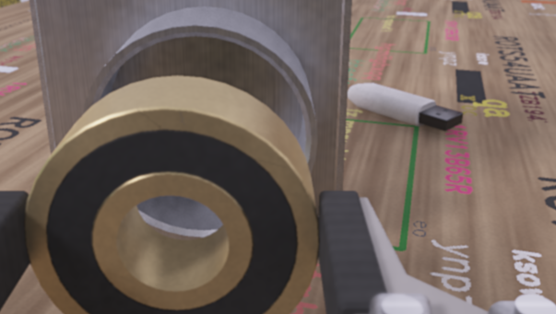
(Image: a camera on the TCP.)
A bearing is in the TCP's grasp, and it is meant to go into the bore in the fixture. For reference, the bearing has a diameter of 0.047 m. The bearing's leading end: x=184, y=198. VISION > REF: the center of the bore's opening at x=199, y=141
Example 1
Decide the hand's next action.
It's lined up and straight, so push it straight in.

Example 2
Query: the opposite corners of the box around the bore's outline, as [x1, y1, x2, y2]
[93, 38, 305, 232]

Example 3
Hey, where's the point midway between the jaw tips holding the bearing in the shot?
x=176, y=221

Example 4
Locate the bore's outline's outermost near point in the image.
x=226, y=41

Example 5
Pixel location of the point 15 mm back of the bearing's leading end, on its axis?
x=172, y=244

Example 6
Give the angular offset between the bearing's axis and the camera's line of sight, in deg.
30°

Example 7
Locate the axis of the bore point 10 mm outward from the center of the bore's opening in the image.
x=194, y=160

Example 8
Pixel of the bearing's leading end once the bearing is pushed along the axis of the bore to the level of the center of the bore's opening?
x=199, y=139
